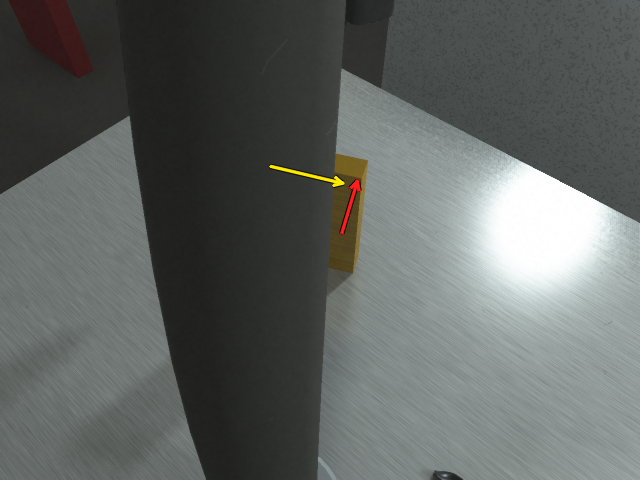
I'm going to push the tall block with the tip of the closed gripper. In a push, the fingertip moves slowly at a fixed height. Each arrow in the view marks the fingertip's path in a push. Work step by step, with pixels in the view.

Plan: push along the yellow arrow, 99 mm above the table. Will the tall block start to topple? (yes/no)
Center of mass: [339, 217]
Path: [270, 166] to [342, 183]
The push is 99 mm up, and the edge of the base is 16 mm past the center of mass.
Tipping takes table friction over about 0.2, and most tables have more.
Answer: yes
